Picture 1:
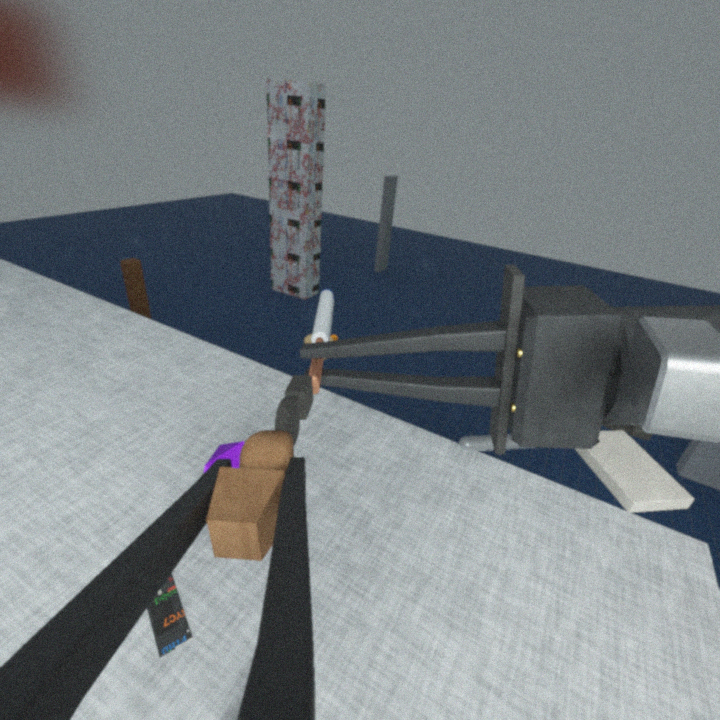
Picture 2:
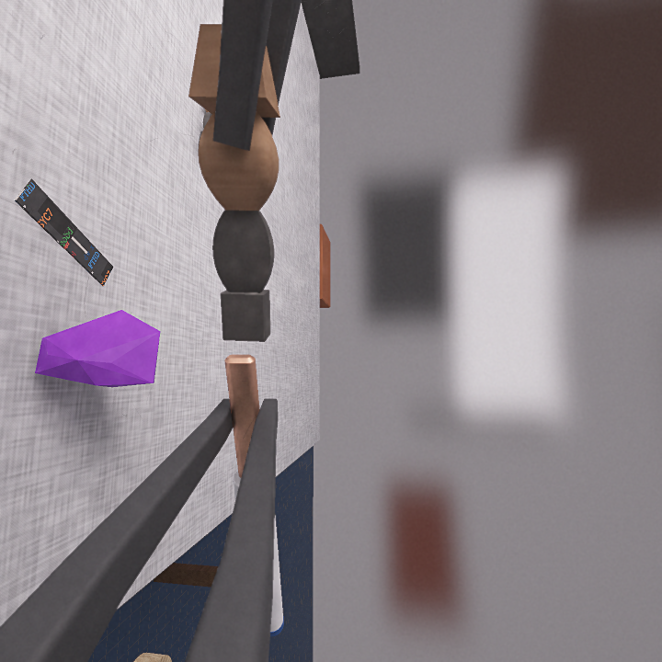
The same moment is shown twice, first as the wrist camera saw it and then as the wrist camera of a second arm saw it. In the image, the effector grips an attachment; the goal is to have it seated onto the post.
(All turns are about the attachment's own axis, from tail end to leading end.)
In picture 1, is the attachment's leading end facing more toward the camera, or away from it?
away
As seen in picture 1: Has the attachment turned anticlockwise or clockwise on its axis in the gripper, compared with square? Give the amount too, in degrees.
0°
